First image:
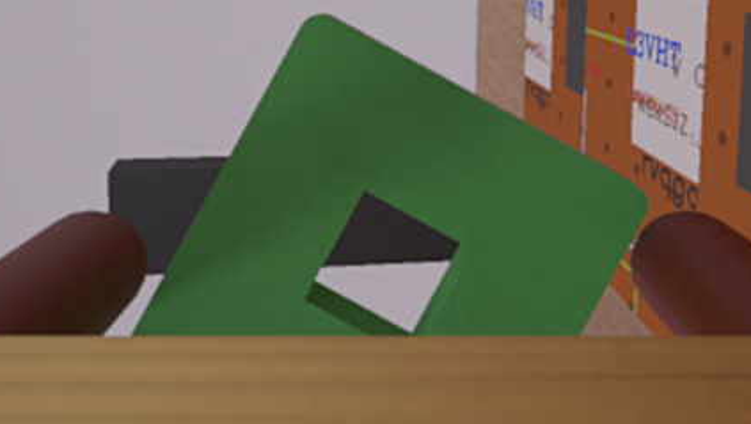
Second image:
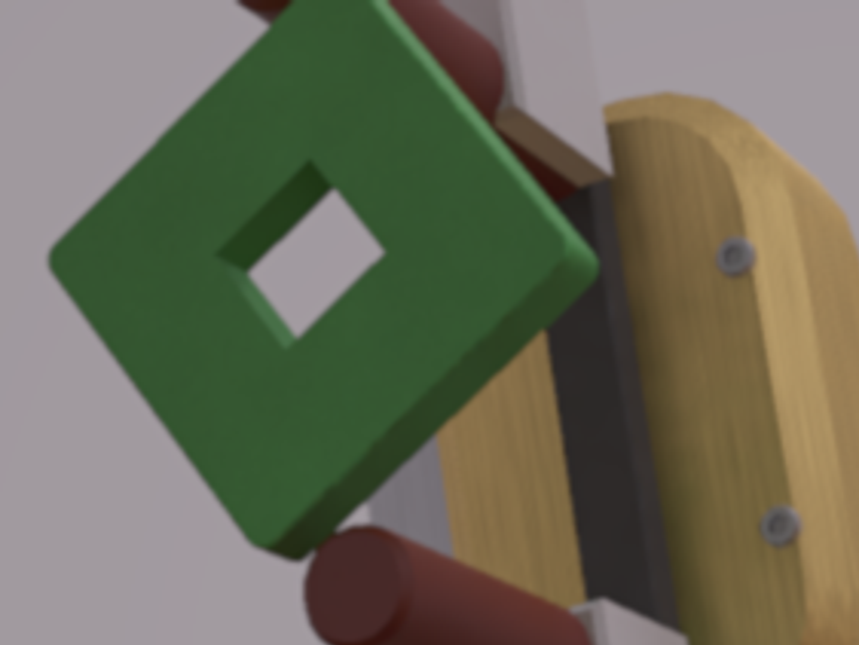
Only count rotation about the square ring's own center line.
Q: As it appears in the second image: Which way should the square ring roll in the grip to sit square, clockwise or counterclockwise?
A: clockwise
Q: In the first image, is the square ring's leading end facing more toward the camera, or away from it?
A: away
